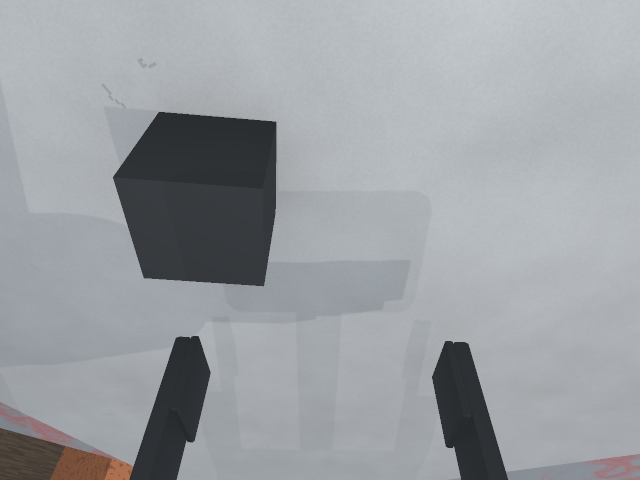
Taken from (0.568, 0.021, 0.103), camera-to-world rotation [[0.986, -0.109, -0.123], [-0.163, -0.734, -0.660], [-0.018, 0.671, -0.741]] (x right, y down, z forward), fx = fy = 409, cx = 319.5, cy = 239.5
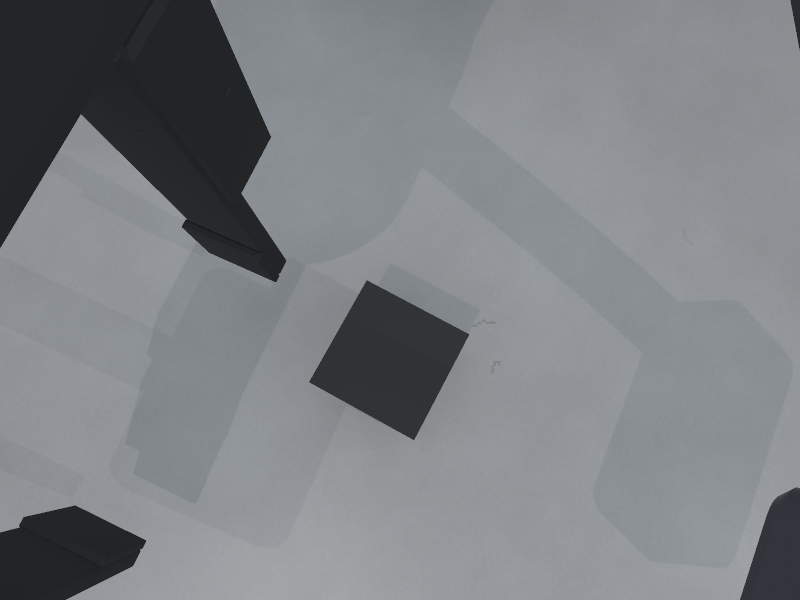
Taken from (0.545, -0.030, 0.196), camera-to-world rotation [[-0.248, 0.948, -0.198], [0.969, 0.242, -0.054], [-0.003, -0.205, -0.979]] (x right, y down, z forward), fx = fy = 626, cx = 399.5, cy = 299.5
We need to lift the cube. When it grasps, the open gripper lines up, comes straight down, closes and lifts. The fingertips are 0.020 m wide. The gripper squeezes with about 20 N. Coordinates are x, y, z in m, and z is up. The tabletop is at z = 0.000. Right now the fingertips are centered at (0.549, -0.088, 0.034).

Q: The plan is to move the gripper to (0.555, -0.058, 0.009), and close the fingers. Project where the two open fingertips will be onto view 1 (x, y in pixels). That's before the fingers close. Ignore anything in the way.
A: (209, 224) and (446, 228)

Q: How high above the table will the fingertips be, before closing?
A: 0.009 m

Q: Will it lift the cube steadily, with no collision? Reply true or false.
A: false

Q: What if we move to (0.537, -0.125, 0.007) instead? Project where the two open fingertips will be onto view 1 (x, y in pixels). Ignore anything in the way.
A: (225, 349) and (395, 352)

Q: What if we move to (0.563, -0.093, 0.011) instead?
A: (264, 303) and (467, 307)

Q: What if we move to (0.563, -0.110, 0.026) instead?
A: (270, 364) and (473, 368)

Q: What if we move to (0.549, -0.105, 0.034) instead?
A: (223, 382) and (436, 386)

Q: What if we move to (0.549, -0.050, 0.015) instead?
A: (173, 219) and (427, 224)
